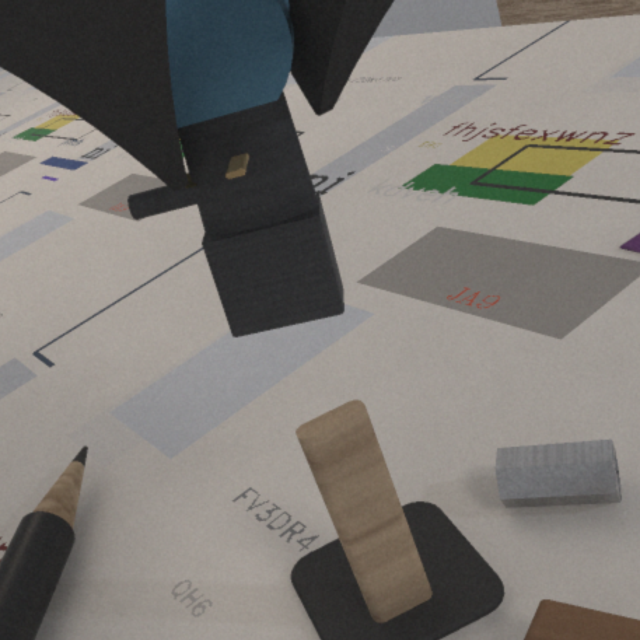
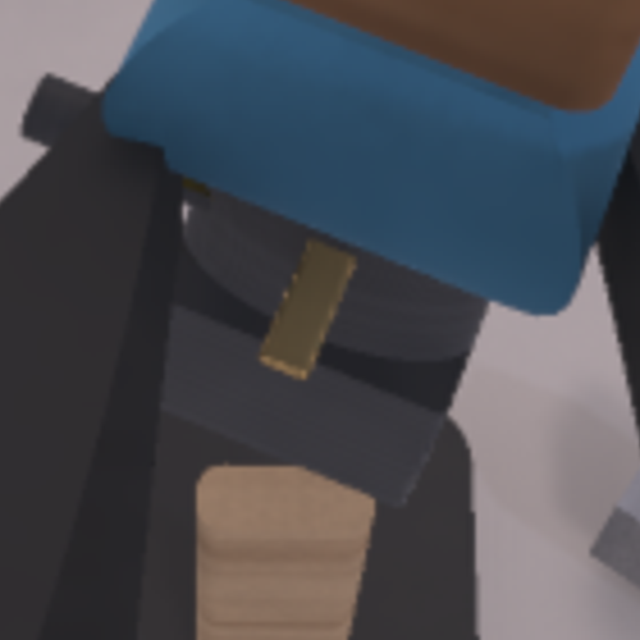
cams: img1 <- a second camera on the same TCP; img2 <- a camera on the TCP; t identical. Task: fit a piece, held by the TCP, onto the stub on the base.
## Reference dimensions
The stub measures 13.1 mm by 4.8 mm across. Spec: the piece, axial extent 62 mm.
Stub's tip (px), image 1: [330, 419]
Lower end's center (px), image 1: [288, 312]
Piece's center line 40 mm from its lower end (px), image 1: [217, 67]
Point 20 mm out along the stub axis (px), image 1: [293, 324]
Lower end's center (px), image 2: [296, 386]
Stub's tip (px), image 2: [285, 498]
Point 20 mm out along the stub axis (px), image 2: [295, 400]
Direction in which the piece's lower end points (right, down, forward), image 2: [-0.12, 0.53, 0.84]
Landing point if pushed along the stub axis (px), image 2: [285, 497]
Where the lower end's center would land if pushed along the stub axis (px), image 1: [330, 419]
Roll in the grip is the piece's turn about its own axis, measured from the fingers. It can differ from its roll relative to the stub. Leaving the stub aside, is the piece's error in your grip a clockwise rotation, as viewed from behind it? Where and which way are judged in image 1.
Yes
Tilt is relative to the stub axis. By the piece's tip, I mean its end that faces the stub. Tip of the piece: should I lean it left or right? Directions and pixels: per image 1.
Right.
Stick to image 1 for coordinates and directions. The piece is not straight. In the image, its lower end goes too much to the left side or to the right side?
left
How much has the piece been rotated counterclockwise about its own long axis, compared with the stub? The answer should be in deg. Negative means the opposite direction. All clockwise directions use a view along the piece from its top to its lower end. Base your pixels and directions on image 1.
-21
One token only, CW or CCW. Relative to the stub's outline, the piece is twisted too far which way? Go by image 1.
CW
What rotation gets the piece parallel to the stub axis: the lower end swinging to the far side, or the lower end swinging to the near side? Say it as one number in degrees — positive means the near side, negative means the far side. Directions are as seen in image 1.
-1
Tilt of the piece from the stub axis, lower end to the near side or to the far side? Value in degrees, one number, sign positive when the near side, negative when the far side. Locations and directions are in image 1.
1
